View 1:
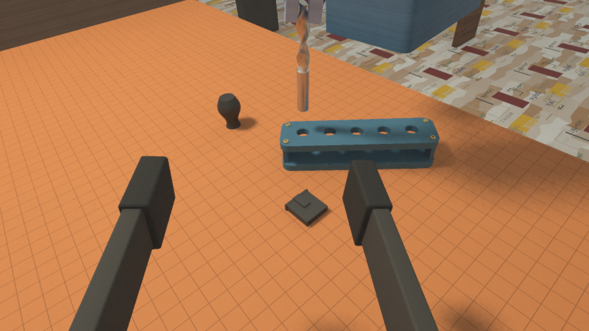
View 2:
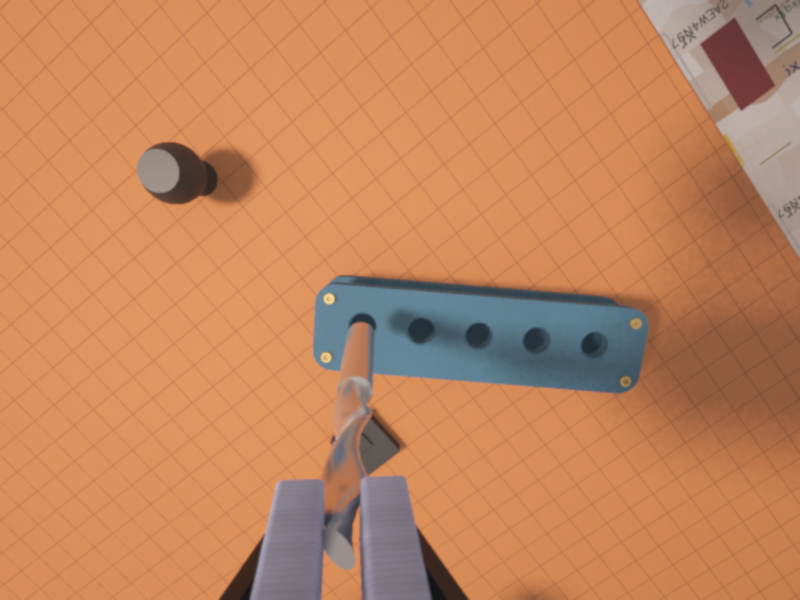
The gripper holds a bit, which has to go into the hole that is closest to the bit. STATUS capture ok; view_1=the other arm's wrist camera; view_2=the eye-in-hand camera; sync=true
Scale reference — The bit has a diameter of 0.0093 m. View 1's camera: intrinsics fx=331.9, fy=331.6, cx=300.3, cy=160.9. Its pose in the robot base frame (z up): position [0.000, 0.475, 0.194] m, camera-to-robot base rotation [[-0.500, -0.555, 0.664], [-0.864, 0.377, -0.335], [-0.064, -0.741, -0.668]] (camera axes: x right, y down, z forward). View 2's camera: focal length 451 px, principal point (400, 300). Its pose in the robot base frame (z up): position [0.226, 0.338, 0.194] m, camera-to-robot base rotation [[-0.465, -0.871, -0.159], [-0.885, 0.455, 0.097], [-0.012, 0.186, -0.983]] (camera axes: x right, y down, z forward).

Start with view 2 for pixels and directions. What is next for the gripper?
Swing the bit's back end 3 degrees left and 9 degrees up in the image, pivoting on its leading end. Shift the bit 1 mm left and 3 mm down in the image. Then guide it straight in.
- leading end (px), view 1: (303, 108)
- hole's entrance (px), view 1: (302, 131)
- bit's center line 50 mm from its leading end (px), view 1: (302, 53)
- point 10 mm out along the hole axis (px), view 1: (302, 121)
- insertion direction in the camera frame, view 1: [0.06, 0.74, 0.67]
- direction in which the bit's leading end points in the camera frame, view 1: [0.01, 0.64, 0.77]
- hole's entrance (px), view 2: (362, 326)
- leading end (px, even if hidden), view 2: (361, 334)
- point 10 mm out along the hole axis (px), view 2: (360, 333)
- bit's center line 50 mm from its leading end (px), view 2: (352, 421)
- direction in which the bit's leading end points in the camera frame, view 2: [-0.04, -0.33, 0.94]
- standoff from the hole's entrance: 21 mm
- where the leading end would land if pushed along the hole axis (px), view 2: (366, 319)
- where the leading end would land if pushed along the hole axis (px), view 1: (304, 129)
